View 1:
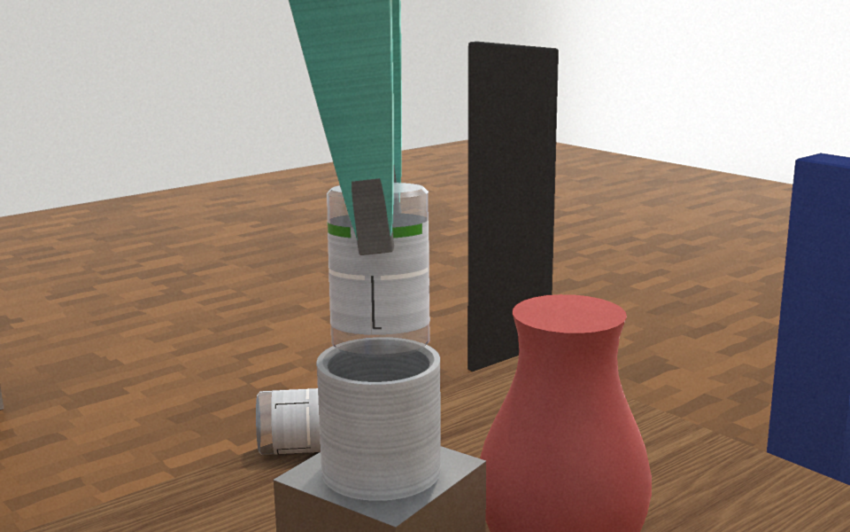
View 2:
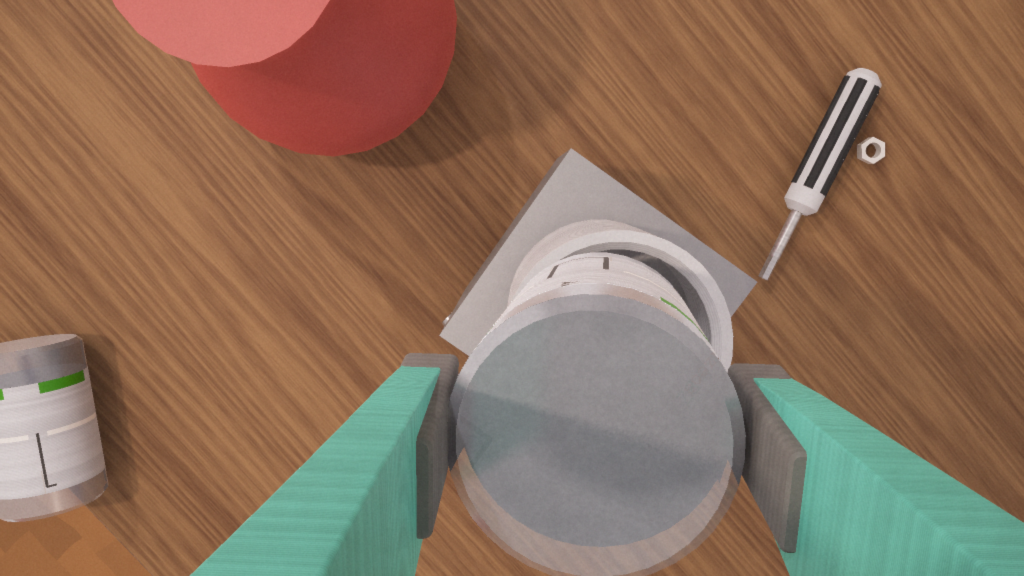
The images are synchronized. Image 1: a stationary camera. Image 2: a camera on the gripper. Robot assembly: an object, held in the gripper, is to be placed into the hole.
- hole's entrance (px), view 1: (378, 359)
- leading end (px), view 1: (380, 344)
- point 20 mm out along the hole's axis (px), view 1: (377, 316)
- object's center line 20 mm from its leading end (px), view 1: (379, 300)
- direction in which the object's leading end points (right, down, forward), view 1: [0.01, 0.98, 0.19]
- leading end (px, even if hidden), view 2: (598, 346)
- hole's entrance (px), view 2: (617, 345)
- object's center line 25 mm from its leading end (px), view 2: (596, 372)
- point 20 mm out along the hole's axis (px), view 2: (628, 364)
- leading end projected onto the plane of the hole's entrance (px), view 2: (596, 341)
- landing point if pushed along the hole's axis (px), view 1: (380, 355)

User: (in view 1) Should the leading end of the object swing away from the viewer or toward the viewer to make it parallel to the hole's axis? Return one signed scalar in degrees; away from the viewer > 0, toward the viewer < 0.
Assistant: 6

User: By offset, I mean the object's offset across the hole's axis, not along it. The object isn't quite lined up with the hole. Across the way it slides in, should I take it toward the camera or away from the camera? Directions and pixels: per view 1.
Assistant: toward

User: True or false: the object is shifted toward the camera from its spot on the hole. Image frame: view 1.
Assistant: False

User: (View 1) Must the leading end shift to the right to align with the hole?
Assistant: no

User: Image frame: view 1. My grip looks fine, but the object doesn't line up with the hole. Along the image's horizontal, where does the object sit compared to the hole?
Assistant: To the right of it.
